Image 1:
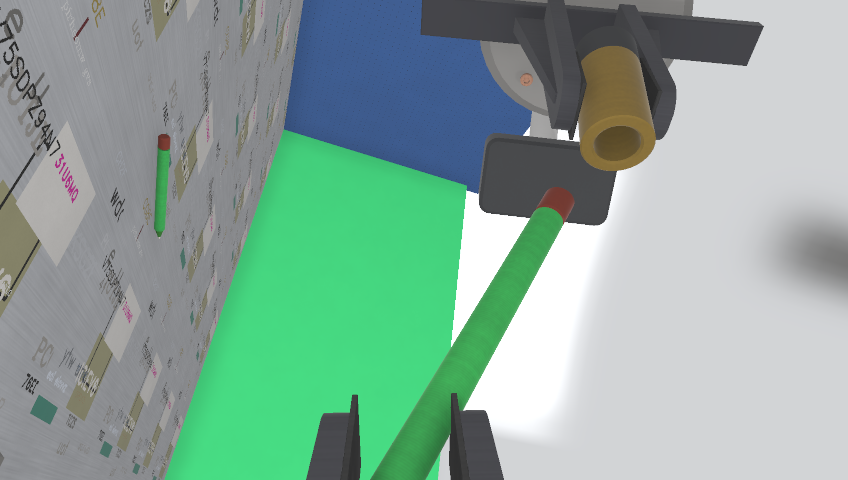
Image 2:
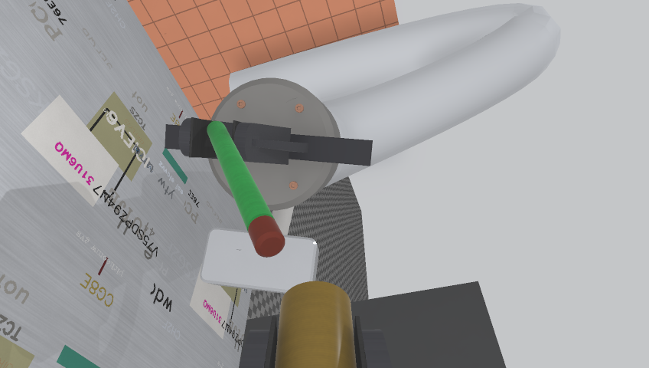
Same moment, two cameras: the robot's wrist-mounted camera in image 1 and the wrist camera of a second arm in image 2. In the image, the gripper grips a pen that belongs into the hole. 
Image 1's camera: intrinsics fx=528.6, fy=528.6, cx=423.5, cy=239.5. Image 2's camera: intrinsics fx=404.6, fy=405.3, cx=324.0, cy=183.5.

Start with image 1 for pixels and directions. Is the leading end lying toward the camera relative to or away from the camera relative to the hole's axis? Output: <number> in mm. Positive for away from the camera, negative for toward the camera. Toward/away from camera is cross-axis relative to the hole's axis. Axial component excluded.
8.9
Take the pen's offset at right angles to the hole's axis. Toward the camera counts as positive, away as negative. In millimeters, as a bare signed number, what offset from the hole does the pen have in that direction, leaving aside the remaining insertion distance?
-8.9
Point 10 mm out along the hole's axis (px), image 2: [315, 275]
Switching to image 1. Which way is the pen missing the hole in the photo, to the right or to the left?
It's missing it to the left.
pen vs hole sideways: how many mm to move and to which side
14.2 mm, right
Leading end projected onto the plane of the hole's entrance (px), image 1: [560, 178]
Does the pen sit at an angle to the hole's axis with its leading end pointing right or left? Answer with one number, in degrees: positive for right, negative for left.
19
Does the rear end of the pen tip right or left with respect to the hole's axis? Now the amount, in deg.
Left, 19 degrees
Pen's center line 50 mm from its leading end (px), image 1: [475, 344]
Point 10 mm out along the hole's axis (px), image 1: [621, 173]
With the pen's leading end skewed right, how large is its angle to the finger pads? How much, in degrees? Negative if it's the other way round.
31
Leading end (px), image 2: [271, 246]
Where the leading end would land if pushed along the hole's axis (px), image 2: [268, 266]
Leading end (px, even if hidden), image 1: [560, 197]
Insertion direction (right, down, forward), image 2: [0.02, 0.54, -0.84]
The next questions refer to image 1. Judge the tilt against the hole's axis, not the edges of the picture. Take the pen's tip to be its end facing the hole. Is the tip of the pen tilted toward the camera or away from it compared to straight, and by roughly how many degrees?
Away from the camera, 10°
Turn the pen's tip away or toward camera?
toward
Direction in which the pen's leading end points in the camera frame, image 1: [0.49, -0.62, 0.61]
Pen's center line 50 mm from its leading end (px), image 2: [232, 163]
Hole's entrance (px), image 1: [617, 145]
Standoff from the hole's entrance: 6.8 mm
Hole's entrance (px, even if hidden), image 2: [315, 304]
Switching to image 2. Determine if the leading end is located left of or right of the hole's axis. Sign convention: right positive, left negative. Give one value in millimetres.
-11.8
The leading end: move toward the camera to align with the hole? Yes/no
No
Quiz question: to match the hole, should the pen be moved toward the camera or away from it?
Away from it
